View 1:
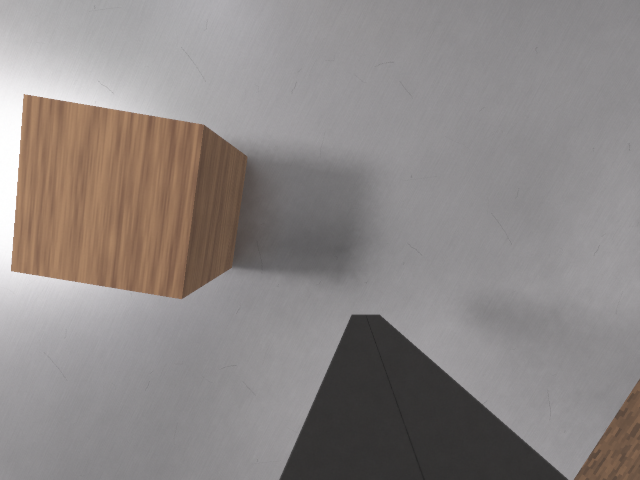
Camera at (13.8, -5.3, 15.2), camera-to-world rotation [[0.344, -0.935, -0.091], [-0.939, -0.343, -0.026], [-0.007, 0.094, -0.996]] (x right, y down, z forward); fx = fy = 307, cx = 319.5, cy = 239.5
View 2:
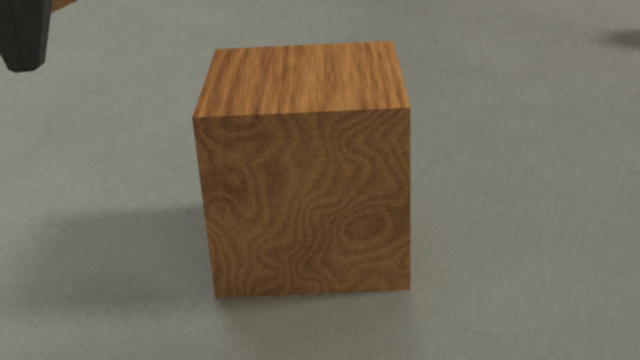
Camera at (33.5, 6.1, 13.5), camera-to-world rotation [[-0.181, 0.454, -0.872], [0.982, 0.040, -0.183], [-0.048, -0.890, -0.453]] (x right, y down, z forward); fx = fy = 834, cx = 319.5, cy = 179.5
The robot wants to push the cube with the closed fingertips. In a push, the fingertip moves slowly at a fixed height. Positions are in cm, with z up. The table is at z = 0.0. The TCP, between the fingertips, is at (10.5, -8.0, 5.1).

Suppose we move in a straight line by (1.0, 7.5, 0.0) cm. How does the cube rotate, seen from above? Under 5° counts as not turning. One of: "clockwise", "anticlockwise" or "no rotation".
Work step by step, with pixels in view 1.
The push goes from (364, 328) to (162, 225).
In view 1, it goes mostly left.
The center of mass is at (153, 202). Projected to the push's height, it's at (114, 200).
The push's line passes through the center of mass.
Pushing left, through the center of mass, slides it with almost no turn.
Answer: no rotation

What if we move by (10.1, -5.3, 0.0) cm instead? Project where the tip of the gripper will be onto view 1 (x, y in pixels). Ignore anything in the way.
(636, 92)

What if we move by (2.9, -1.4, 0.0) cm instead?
(435, 264)
